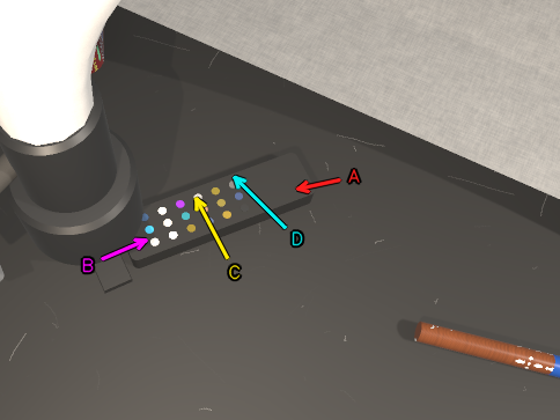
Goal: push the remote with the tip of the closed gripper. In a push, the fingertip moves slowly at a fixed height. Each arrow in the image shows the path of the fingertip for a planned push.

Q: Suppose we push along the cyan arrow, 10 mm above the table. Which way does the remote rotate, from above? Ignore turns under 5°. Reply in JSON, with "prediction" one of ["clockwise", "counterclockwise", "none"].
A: {"prediction": "counterclockwise"}
